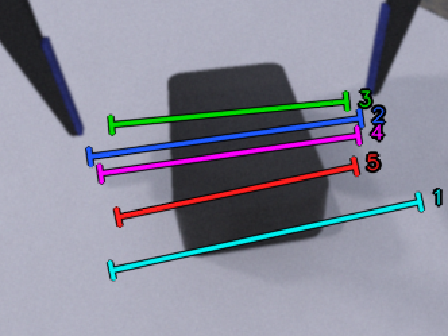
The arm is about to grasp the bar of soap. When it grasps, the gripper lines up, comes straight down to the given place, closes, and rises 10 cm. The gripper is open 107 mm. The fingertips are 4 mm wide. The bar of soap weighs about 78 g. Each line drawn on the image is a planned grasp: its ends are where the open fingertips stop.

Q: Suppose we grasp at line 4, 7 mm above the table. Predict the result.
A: It's held firmly, and lifts cleanly.
